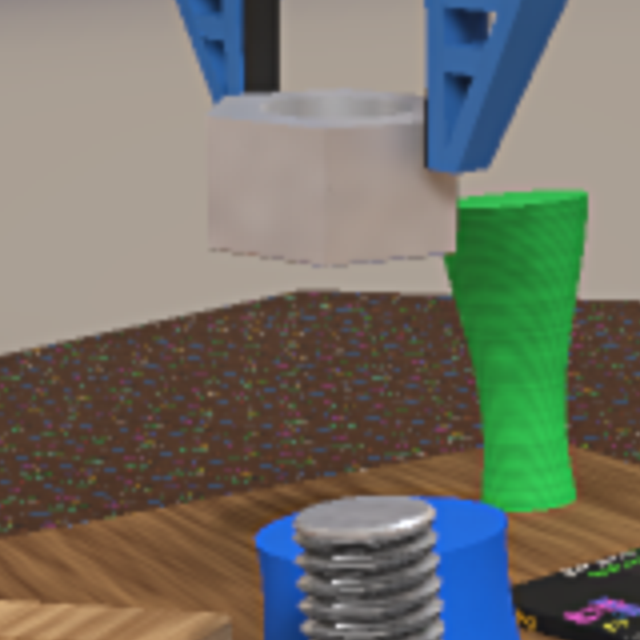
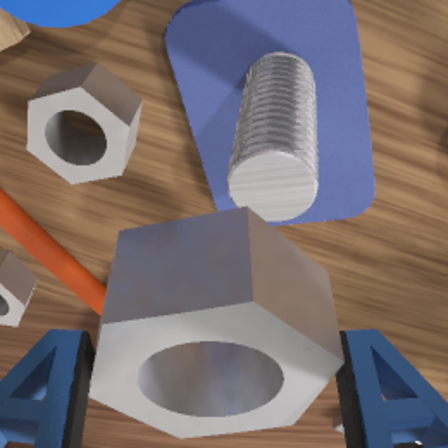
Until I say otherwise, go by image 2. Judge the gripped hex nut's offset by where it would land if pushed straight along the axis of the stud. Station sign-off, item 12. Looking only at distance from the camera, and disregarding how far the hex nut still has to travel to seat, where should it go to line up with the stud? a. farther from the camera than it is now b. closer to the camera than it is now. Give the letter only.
a

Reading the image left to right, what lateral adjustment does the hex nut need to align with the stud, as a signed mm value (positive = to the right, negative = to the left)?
+8 mm

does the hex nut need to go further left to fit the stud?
no

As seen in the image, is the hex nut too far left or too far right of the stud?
Too far left

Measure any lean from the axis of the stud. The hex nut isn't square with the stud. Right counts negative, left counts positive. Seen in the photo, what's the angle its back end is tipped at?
-8°

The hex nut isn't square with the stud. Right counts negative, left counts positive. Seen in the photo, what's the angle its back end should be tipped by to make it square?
8°

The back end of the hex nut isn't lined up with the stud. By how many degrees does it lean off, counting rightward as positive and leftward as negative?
+8°
